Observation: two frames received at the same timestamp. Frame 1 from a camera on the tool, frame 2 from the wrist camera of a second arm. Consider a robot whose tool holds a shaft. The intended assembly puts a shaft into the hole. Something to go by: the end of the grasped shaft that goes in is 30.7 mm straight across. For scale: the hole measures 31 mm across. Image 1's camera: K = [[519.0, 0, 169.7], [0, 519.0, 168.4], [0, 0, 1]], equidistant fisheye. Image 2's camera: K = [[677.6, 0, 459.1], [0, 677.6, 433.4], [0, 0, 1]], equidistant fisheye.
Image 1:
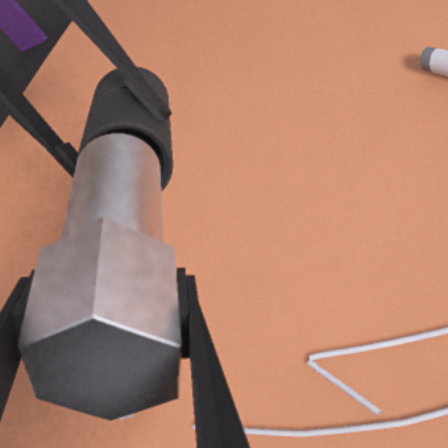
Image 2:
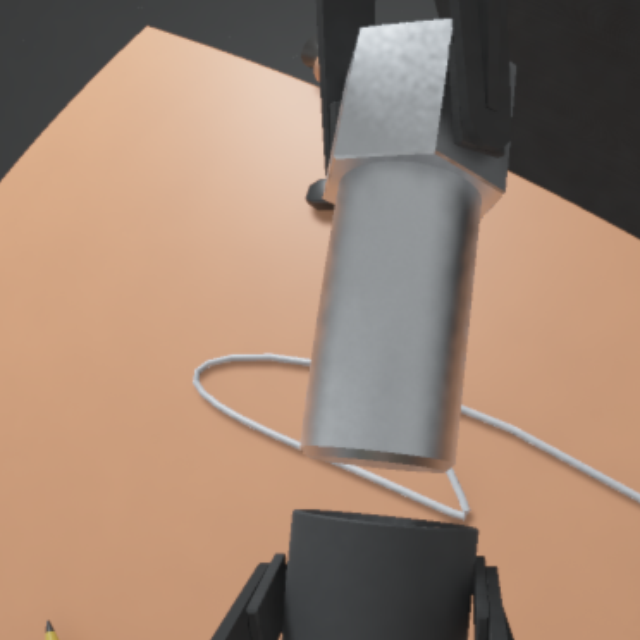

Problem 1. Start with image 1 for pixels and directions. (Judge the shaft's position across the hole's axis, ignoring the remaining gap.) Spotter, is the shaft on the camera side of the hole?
Yes

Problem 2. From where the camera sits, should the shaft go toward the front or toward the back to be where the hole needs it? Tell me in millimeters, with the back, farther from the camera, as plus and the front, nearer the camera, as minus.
+4.9 mm

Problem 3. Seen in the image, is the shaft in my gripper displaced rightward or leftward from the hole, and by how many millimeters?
Leftward, 2.3 mm

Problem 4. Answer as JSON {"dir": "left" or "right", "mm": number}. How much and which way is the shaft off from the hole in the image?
{"dir": "left", "mm": 2.3}

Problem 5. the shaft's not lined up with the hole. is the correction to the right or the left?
to the right
